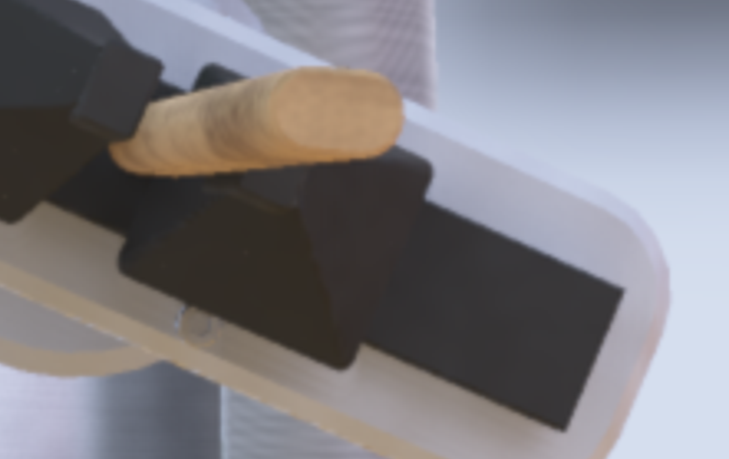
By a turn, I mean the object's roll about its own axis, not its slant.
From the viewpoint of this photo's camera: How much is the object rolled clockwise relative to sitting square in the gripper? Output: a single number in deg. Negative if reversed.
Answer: -19

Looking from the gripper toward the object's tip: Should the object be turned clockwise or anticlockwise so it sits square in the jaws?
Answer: Anticlockwise

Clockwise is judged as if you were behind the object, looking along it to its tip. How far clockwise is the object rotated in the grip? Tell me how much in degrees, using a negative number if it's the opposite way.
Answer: 19

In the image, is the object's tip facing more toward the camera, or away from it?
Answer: Toward
